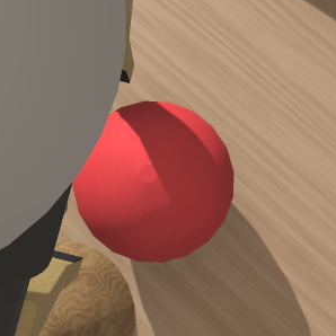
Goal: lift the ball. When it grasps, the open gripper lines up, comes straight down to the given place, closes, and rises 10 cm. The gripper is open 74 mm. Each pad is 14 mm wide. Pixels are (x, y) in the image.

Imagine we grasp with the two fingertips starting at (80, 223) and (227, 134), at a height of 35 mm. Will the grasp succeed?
Yes.
